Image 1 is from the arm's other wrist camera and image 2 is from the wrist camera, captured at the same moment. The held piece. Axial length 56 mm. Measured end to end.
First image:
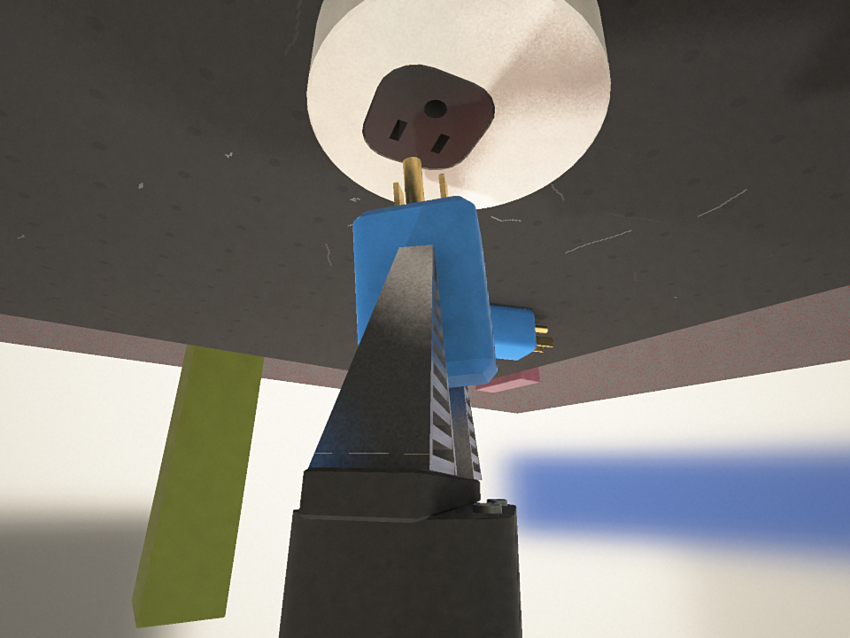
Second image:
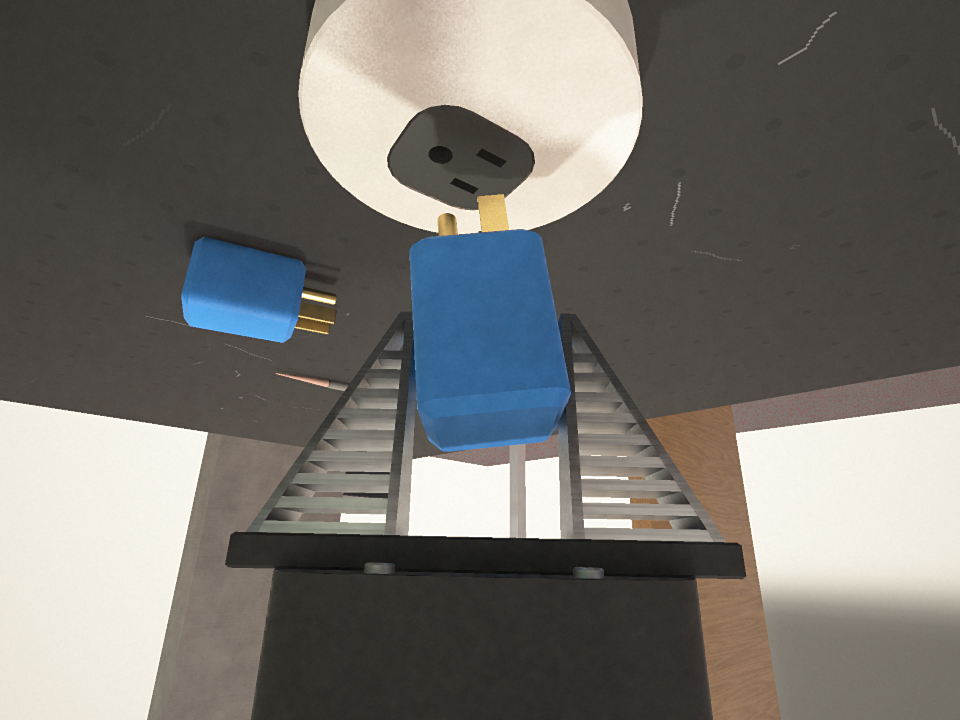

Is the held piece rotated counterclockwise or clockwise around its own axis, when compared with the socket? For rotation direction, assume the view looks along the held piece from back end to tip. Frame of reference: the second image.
Counterclockwise
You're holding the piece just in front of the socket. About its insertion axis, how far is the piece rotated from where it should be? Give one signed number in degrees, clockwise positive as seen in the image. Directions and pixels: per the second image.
-34°
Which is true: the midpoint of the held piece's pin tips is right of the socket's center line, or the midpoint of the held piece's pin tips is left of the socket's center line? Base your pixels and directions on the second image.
Right
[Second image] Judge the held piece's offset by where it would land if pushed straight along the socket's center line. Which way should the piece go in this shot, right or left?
It should go left.
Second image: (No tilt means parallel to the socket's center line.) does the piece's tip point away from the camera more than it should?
yes
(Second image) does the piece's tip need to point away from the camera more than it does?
no
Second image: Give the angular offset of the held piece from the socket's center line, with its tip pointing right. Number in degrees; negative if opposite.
-7
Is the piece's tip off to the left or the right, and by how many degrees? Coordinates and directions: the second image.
The left, 7°
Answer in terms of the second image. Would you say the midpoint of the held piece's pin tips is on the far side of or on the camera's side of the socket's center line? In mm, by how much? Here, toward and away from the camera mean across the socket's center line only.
2.8 mm to the far side
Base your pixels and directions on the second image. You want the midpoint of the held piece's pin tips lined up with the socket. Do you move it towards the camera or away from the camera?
Towards
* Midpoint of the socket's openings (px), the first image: [426, 124]
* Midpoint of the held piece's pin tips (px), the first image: [416, 173]
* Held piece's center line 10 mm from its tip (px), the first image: [419, 207]
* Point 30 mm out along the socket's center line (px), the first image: [424, 219]
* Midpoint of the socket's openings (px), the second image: [460, 164]
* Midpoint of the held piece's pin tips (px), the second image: [469, 216]
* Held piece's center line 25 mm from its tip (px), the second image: [479, 300]
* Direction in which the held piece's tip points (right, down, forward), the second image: [-0.10, -0.90, 0.42]
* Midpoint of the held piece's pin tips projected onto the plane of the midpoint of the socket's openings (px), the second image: [471, 173]
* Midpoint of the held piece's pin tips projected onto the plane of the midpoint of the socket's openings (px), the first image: [417, 133]
